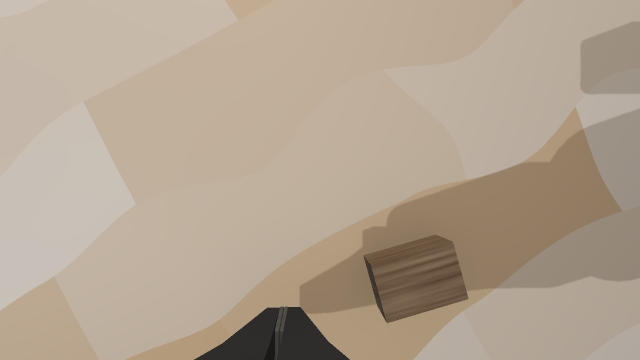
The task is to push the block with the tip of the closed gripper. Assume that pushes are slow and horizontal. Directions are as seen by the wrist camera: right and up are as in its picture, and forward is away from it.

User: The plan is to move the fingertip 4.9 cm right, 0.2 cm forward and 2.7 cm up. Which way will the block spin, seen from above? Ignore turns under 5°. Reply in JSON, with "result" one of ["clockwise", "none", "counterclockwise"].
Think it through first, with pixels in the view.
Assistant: The push goes from (284, 321) to (399, 256).
In the view, it goes mostly right.
The center of mass is at (412, 275). Projected to the push's height, it's at (416, 278).
The push's line passes above the center of mass.
Pushing right, above the center of mass, turns it clockwise.
Answer: {"result": "clockwise"}

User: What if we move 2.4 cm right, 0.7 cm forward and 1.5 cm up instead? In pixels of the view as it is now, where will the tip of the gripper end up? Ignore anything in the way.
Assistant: (341, 279)

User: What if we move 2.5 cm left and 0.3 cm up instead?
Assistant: (224, 314)

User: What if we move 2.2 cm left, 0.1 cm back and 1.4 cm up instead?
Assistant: (231, 288)
